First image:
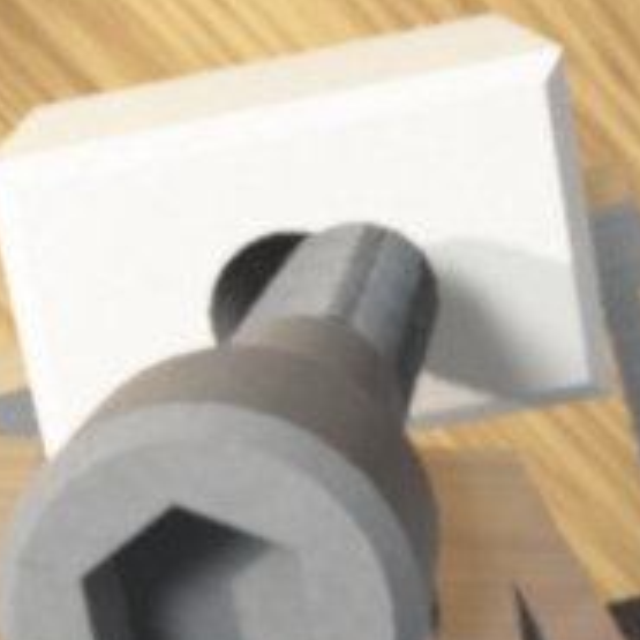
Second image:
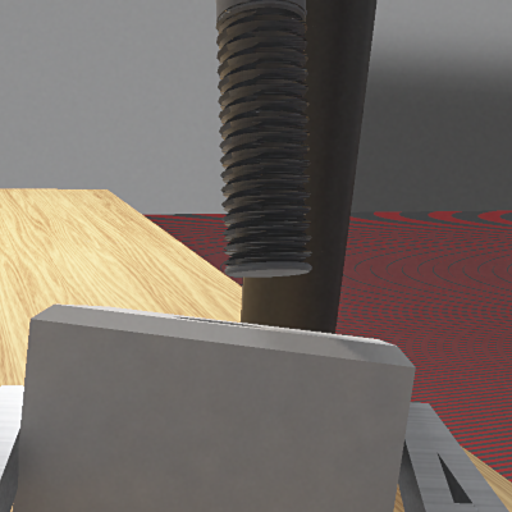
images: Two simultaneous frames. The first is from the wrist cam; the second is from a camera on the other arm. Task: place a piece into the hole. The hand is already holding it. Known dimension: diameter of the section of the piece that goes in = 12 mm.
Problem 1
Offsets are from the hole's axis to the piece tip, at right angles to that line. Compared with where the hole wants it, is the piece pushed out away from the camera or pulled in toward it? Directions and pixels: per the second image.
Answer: Pushed out

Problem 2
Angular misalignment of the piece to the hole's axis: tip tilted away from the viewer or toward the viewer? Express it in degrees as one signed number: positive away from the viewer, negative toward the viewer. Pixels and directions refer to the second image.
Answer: -2.4

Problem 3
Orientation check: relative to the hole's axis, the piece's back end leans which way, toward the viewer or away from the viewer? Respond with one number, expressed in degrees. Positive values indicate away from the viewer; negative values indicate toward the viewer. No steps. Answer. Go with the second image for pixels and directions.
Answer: 2.4

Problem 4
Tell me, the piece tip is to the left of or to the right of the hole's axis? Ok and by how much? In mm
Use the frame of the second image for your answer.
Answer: Right, 5 mm

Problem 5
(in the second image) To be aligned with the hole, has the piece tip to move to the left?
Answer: Yes

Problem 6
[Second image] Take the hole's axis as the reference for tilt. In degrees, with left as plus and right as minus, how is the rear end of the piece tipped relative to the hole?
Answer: +8.8°

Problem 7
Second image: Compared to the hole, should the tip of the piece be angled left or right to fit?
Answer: Left.
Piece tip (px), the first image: (360, 297)
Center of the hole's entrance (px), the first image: (291, 311)
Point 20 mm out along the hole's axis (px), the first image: (298, 374)
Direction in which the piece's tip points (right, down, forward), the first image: [0.22, -0.26, 0.94]
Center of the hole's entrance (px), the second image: (220, 322)
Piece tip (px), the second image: (267, 273)
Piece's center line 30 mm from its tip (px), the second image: (261, 42)
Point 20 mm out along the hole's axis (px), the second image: (239, 169)
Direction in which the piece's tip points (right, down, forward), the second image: [0.03, 1.00, 0.06]
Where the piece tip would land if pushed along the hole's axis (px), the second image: (260, 327)
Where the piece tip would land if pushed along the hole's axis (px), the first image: (354, 278)

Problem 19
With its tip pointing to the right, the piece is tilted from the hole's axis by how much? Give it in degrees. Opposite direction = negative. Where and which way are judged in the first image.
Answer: 9.1

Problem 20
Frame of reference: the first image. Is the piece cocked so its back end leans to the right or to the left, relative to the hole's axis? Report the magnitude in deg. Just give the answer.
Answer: Left, 9.1°
